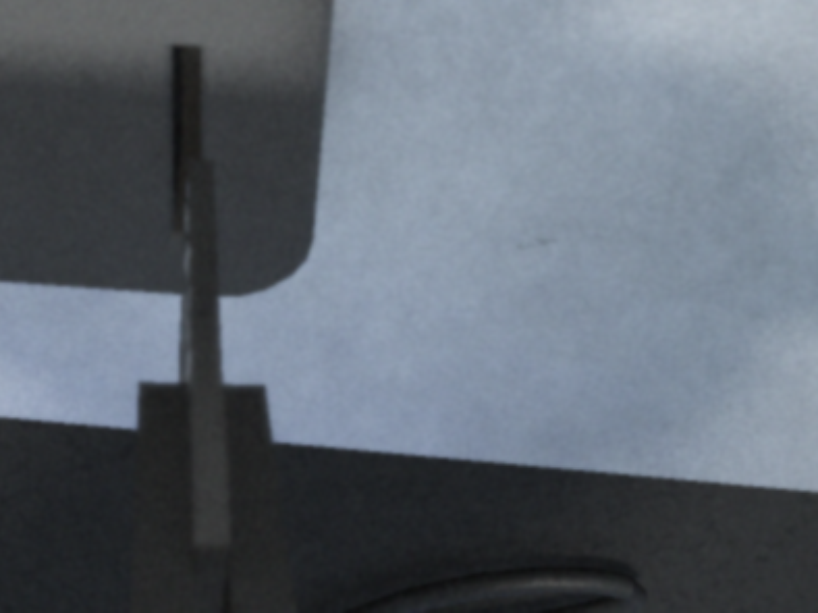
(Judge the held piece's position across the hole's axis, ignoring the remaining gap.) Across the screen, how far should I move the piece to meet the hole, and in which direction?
1.7 mm to the left
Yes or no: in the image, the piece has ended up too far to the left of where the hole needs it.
No
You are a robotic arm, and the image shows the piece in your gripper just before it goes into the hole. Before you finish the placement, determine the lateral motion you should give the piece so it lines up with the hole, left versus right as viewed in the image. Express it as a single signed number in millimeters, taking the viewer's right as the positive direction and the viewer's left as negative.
-1.7 mm
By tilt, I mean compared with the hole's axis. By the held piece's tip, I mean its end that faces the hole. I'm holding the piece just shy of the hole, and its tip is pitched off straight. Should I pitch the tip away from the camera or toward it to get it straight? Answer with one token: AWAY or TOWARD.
TOWARD
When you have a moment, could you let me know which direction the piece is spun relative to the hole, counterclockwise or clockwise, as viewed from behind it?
Clockwise
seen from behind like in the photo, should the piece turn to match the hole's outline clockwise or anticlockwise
anticlockwise
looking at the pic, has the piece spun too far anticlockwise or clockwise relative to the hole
clockwise
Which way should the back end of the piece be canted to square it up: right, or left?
It should be canted left.
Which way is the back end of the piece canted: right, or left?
It's canted right.
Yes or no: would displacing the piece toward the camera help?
Yes
